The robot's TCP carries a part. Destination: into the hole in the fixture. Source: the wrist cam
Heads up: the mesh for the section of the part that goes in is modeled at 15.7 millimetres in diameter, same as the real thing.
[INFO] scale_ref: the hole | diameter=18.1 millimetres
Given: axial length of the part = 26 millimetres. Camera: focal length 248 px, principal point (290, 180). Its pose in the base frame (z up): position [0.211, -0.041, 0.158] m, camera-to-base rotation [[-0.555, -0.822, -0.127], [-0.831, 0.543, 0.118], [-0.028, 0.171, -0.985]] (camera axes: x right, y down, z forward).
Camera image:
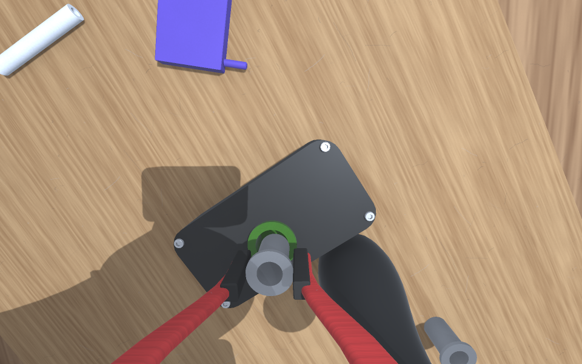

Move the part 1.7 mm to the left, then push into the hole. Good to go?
Yes. It's already straight, so go ahead.

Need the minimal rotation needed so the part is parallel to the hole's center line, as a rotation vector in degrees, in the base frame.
[0, 0, 0]

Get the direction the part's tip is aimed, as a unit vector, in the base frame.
[0.00, 0.00, -1.00]

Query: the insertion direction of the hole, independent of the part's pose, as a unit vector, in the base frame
[0.00, 0.00, -1.00]

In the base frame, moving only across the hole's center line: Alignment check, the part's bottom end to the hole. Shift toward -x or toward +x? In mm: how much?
+x, 1.2 mm

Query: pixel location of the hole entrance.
(272, 245)

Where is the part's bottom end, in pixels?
(274, 247)

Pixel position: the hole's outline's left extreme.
(255, 242)

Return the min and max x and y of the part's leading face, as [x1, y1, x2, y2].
[260, 233, 289, 260]

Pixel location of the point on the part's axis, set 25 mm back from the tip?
(269, 272)

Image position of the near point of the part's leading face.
(277, 234)

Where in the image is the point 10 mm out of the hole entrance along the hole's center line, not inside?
(270, 254)

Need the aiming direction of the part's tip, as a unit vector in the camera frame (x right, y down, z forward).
[0.03, -0.17, 0.98]

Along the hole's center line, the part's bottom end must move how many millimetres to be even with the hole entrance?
1.7 mm

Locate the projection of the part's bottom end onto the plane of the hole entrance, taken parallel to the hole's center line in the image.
(275, 246)
